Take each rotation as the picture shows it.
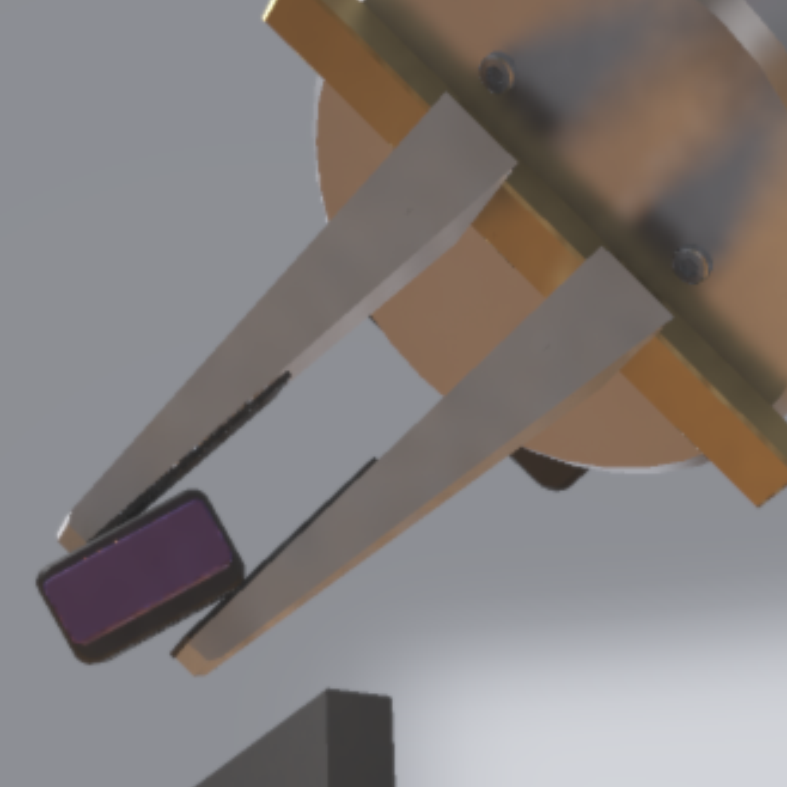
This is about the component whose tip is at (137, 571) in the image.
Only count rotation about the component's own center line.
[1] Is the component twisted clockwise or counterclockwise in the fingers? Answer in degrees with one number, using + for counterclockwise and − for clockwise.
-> -16.6

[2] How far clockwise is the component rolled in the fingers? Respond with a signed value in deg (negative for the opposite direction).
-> 16.6
